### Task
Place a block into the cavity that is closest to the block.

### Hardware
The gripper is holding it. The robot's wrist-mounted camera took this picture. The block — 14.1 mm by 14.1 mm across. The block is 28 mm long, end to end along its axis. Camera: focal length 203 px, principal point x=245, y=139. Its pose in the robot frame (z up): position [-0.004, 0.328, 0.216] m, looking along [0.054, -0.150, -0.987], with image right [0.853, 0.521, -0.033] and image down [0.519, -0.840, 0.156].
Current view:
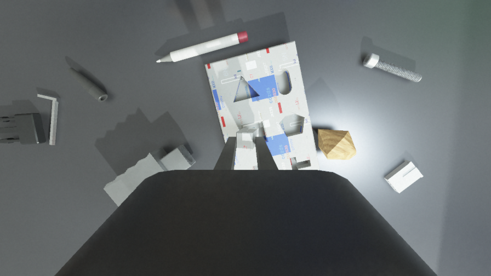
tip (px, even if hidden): x=251, y=134
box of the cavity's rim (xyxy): [242, 121, 267, 145]
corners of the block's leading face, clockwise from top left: x=244, y=128, x=257, y=128, x=257, y=141, x=244, y=141
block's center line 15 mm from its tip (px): x=247, y=137
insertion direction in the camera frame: [0.03, -0.16, 0.99]
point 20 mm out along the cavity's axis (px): x=255, y=136
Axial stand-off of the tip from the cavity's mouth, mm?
Can't tell exactly from nearly end-on: about 0 to 12 mm. A look from the side would settle it.
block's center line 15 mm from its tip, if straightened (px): x=251, y=137
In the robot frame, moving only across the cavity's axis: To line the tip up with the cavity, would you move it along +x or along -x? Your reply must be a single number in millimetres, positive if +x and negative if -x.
2
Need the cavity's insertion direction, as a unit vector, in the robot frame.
[0.00, 0.00, -1.00]
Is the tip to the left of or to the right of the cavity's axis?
left
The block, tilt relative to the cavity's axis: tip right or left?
right
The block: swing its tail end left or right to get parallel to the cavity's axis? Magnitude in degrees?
right, 12°
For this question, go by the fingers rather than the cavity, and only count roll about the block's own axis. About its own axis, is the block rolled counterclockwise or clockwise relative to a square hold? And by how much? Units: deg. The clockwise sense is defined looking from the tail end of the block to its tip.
clockwise, 1°
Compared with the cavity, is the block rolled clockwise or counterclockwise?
clockwise
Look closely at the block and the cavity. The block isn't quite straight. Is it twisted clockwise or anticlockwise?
clockwise
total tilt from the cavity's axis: 12°
